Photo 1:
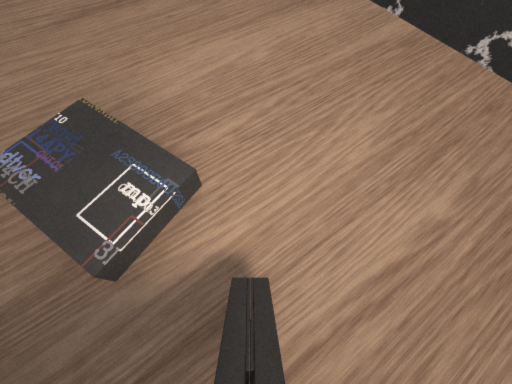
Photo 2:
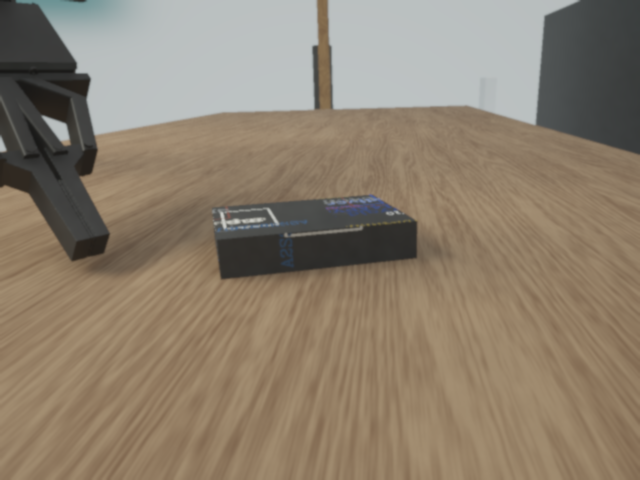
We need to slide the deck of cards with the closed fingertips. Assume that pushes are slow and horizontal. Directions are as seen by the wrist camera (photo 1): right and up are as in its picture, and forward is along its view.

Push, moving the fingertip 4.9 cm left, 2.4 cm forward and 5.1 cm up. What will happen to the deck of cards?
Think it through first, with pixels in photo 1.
The push goes from (250, 291) to (159, 176).
In photo 1, it goes mostly up.
The center of mass is at (97, 178).
The push's line passes right of the center of mass.
Pushing up, right of the center of mass, turns it counterclockwise.
Answer: It slides, and turns counterclockwise by about 15° (seen from above).

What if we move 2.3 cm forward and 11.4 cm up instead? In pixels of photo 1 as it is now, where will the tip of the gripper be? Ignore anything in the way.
(251, 58)
